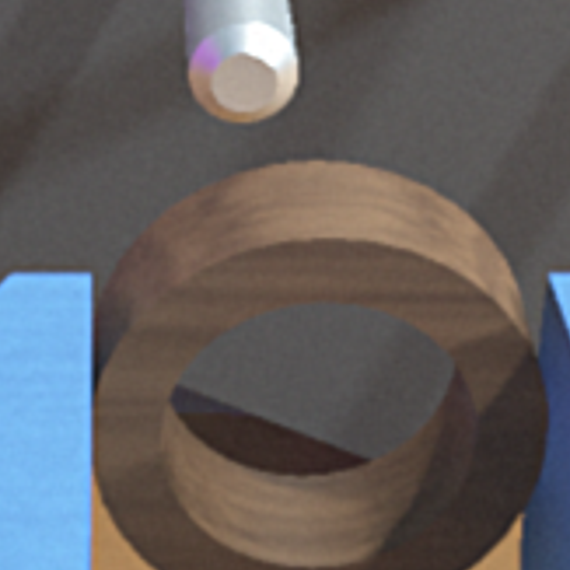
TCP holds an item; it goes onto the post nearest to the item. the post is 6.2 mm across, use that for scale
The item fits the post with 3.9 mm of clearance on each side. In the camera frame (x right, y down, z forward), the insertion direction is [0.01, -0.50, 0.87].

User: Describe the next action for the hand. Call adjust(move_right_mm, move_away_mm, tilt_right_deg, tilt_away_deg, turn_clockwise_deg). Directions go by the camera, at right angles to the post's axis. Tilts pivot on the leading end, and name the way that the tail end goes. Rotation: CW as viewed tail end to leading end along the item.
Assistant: adjust(-1.5, -0.1, 0, 0, 0)
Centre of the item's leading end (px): [307, 352]
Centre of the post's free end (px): [244, 82]
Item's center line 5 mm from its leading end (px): [314, 409]
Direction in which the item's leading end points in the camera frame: [0.01, -0.50, 0.87]
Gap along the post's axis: 29.8 mm
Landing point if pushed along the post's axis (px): [270, 81]
